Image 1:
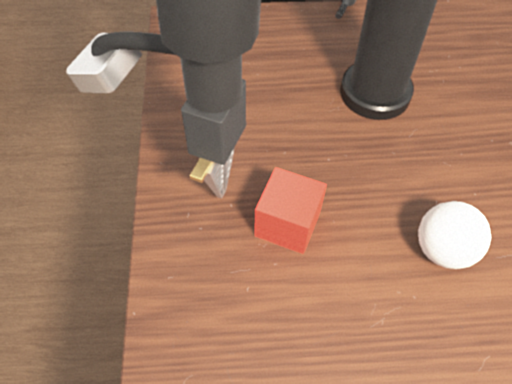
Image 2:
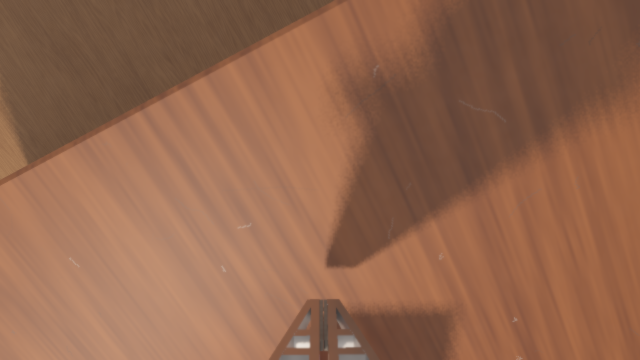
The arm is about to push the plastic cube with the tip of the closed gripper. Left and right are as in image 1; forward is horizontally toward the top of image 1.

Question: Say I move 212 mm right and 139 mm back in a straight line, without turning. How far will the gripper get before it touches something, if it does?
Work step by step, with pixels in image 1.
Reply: Path of the gripper's tip: [222, 193] to [445, 321]
Height above the table: 14 mm to 14 mm
After 46 mm, a finger hits the plastic cube at [263, 193].
Answer: About 46 mm
